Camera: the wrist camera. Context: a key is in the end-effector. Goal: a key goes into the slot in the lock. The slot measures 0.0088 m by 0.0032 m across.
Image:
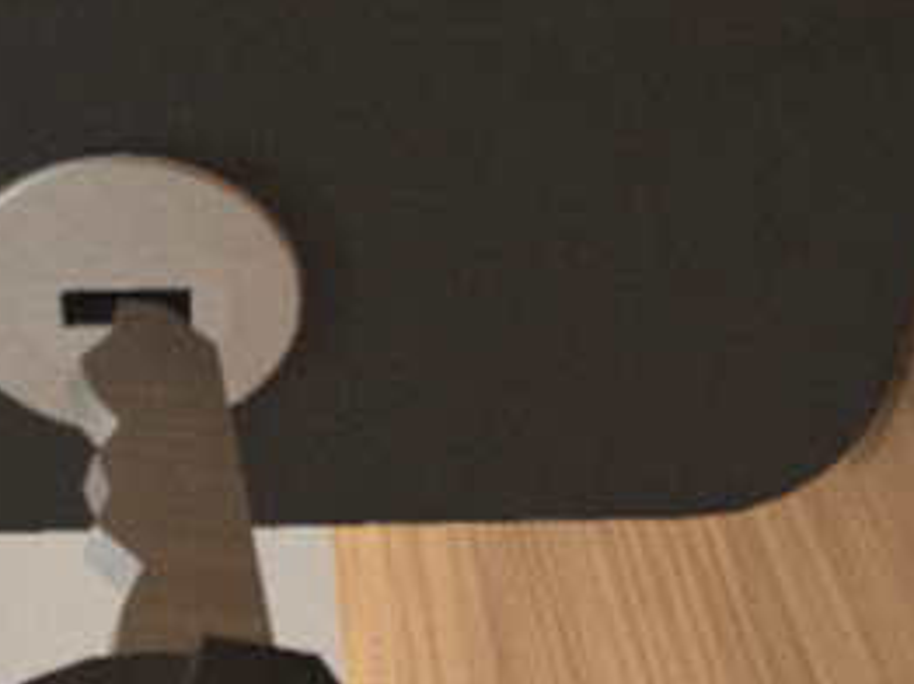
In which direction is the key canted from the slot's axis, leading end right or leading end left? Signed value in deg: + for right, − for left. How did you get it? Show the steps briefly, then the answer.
Leading end at [135, 318]
20 mm back along its center line: [173, 589]
If it were straight, that would be at [127, 583]
The difference has a component of 47.0 px right
At about 20.7 px/mm, that's 47.0 / 20.7 = 2.3 mm
Its rear end leans asin(2.3 / 20) = 7° that way, so its leading end points left
Answer: -7
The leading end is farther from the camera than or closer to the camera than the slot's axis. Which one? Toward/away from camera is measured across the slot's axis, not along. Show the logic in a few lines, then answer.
Leading end at [135, 318], slot at [126, 307]
Gap along the axis ≈ 11.9 mm
Pushed straight in, it lands at [139, 198]
Its miss has a component of 108.7 px closer to the camera
Scale that way ≈ 12.18 px/mm
Offset = 108.7 / 12.18 = 8.9 mm
Answer: Closer
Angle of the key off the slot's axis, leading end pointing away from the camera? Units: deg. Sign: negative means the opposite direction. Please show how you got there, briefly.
If it were straight, the key would be seen about 40° from end-on
It's seen about 41° from end-on
Its rear end leans 41 - 40 = 1° farther from the camera, so its leading end points closer to the camera
Answer: -1
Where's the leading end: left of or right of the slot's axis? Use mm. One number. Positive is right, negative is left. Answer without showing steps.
0.6
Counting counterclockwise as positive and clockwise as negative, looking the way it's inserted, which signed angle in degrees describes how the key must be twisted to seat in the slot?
17°
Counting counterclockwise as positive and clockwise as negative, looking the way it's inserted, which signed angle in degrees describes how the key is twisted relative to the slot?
-17°
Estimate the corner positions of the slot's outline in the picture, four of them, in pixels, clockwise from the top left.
[59, 290], [191, 286], [192, 323], [62, 327]
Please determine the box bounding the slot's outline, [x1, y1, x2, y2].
[59, 286, 192, 327]
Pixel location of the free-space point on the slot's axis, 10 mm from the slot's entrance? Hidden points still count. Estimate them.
[122, 408]
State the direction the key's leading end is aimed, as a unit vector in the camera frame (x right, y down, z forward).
[-0.11, -0.66, 0.75]
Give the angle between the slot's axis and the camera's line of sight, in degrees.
39
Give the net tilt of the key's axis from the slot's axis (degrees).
7
